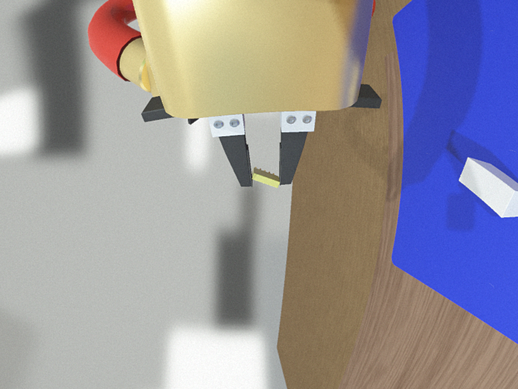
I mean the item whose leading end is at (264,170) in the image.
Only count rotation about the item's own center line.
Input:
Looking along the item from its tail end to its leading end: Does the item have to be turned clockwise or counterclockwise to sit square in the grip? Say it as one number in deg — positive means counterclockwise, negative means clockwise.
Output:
24
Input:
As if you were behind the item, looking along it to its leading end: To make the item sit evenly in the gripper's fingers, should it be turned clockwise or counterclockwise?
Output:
counterclockwise
